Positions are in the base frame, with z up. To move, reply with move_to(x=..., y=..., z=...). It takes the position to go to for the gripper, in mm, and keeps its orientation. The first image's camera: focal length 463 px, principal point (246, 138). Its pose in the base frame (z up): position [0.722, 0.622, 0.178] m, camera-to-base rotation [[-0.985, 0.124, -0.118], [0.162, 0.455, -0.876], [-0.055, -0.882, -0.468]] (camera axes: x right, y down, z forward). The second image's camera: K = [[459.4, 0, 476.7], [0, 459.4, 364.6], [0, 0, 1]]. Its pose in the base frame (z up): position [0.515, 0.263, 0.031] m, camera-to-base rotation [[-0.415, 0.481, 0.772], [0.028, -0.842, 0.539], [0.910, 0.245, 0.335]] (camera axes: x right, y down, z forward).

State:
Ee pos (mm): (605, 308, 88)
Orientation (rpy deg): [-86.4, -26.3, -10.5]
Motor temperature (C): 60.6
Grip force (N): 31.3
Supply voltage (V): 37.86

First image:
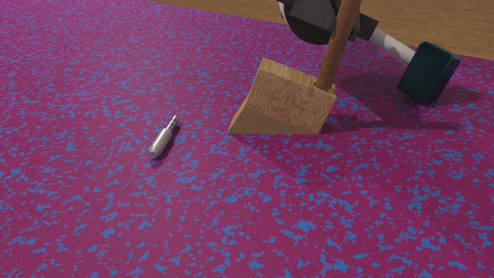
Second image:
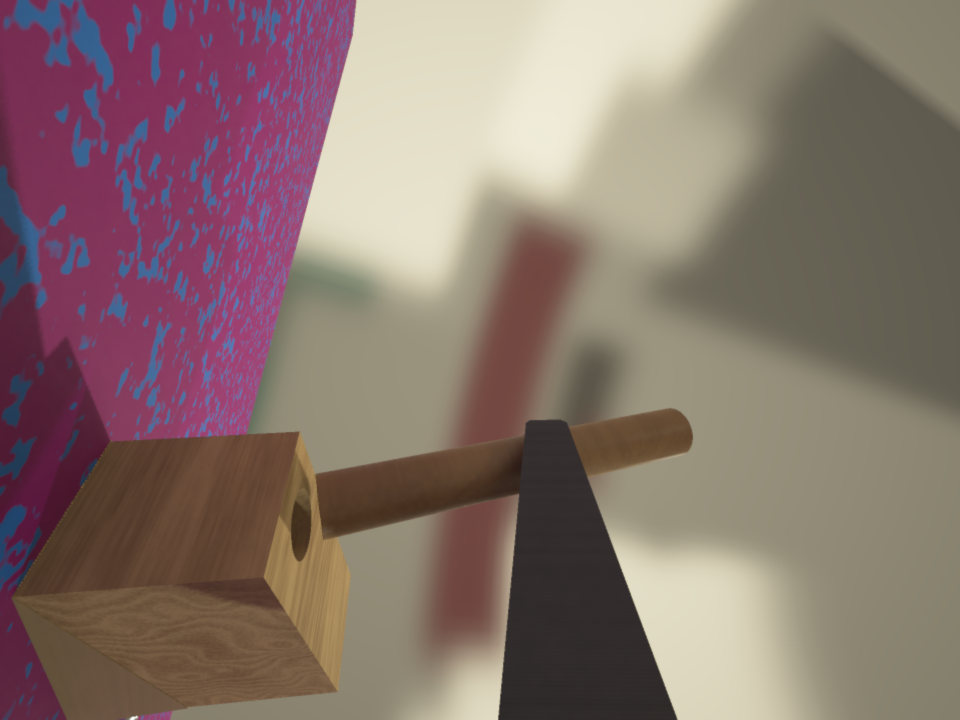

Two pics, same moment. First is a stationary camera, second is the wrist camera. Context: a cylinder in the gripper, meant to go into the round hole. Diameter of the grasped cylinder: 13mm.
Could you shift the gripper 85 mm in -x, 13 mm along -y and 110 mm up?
move_to(x=520, y=295, z=198)
